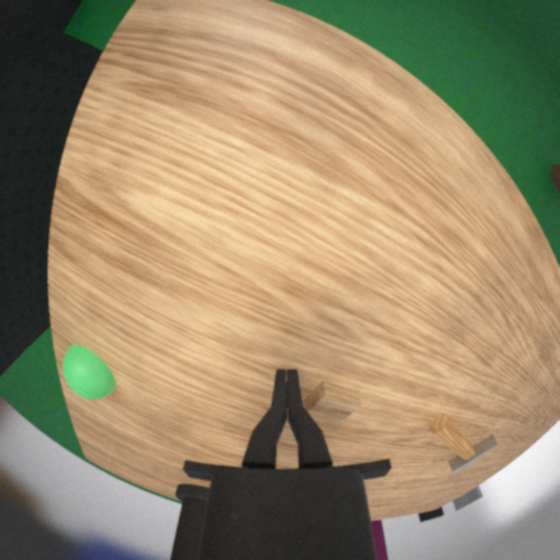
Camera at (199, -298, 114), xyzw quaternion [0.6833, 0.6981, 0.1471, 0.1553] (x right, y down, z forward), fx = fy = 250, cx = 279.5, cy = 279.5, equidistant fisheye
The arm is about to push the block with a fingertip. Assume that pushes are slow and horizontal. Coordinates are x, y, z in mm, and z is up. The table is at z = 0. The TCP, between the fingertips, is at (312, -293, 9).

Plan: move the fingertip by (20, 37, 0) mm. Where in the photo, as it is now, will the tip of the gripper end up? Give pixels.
(340, 397)

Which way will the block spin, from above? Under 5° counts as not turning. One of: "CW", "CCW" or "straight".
CW
